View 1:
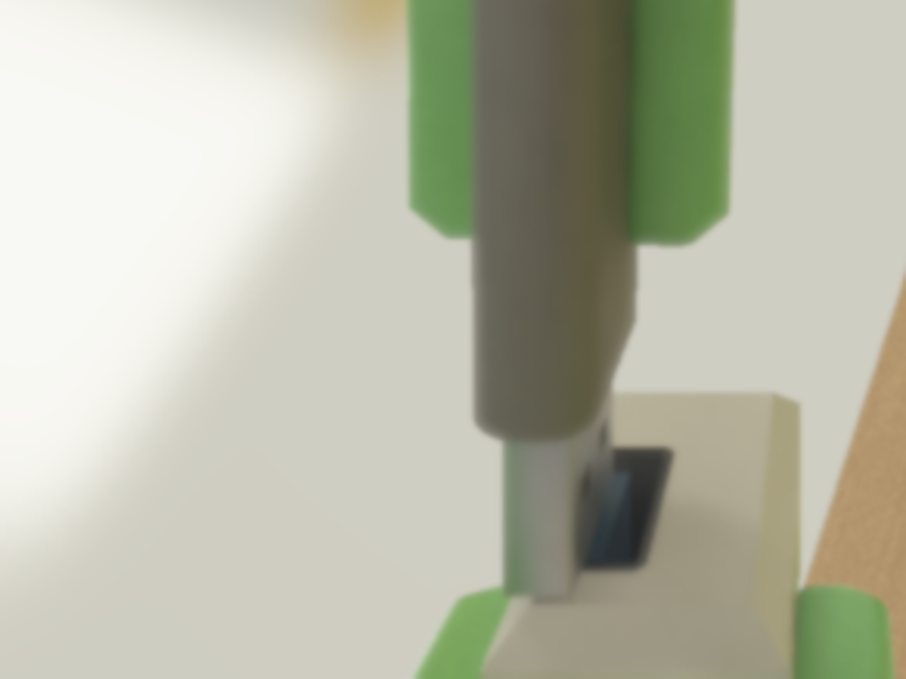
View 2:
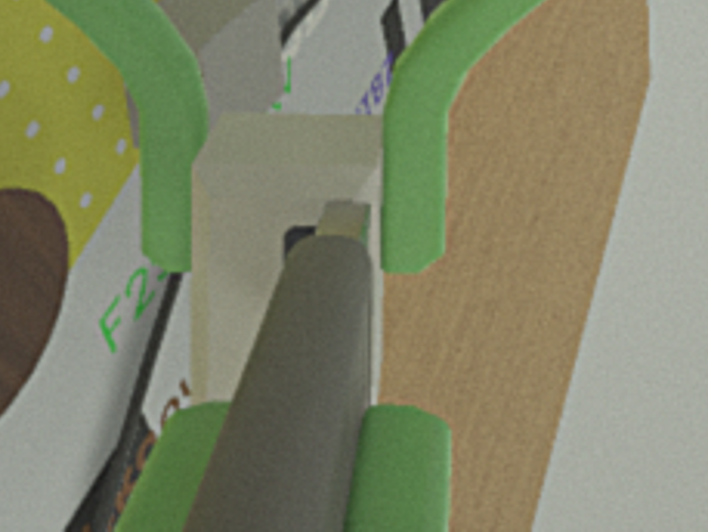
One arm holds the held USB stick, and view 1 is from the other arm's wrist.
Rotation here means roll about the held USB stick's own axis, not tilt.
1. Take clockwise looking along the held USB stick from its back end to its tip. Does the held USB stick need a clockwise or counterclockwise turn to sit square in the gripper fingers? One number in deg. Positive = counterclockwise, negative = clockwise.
0
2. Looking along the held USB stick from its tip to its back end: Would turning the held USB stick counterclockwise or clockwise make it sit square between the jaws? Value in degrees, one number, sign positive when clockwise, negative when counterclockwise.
0
